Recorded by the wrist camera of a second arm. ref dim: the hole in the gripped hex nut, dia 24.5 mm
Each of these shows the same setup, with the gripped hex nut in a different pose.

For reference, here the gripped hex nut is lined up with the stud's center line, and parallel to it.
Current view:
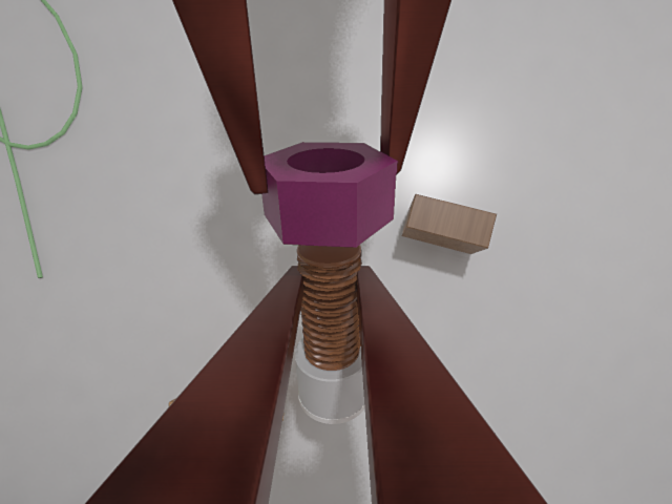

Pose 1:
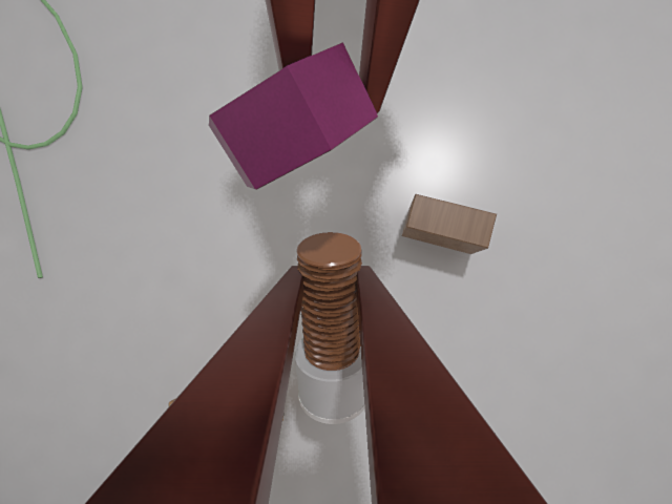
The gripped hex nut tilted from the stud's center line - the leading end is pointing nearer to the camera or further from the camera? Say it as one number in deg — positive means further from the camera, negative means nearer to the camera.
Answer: -11.3
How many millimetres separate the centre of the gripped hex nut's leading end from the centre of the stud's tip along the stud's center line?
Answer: 36.4 mm

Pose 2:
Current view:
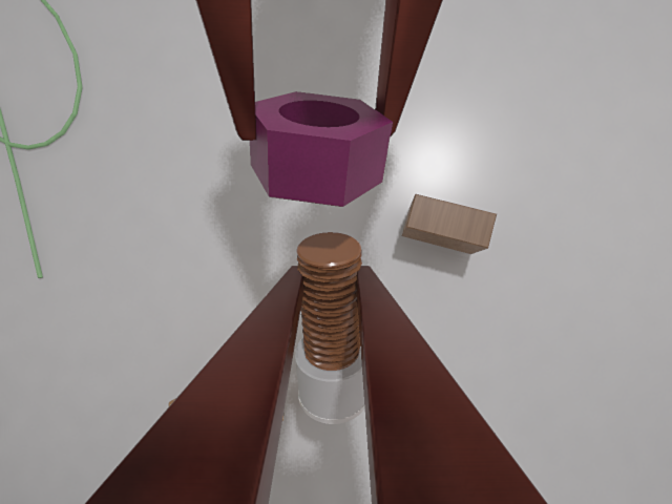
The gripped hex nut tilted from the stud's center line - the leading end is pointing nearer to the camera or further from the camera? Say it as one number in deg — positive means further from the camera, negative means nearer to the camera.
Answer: 6.2
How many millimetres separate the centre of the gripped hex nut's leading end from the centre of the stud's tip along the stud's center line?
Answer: 25.2 mm

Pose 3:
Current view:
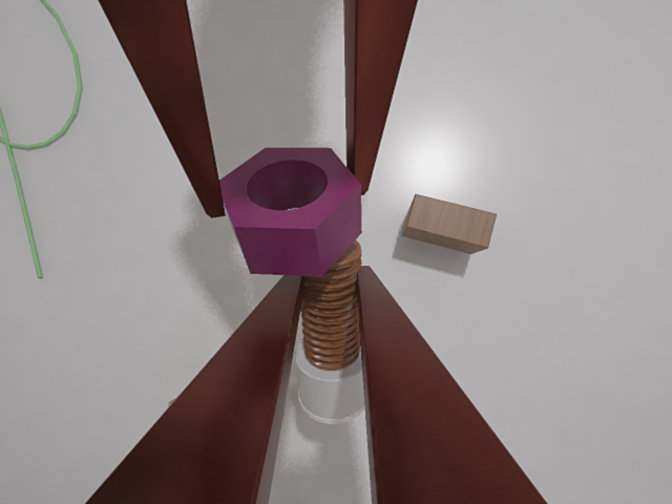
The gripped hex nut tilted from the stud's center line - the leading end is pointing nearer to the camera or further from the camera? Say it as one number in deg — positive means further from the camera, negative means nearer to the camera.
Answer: 16.0
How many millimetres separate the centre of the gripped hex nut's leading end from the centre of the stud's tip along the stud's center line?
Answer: 7.9 mm

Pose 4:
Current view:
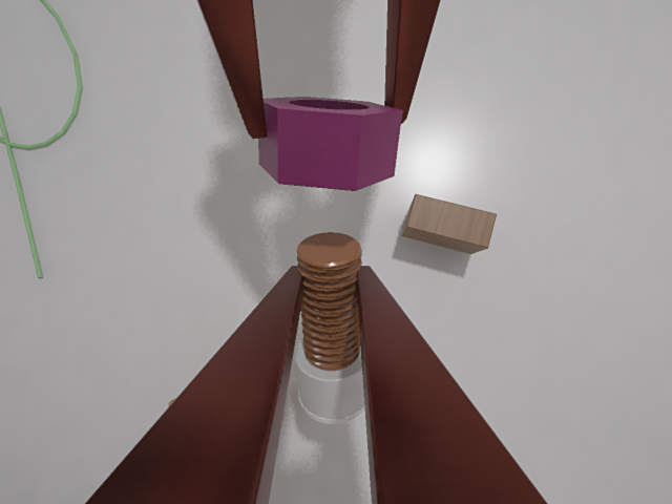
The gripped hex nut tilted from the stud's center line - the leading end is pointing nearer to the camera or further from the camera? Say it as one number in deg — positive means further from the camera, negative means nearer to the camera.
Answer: -4.7
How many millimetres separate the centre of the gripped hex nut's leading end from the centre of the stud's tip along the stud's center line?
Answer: 27.2 mm

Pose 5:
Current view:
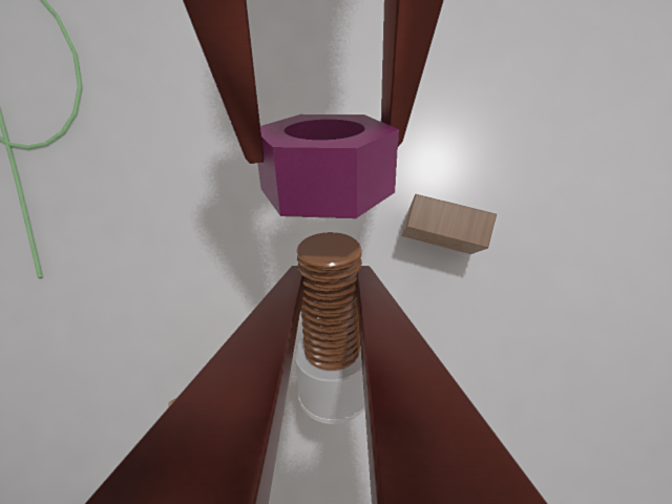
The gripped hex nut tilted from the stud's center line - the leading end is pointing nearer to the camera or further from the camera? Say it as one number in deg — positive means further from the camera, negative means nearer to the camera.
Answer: 0.4
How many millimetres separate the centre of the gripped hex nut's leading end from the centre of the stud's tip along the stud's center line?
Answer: 20.9 mm
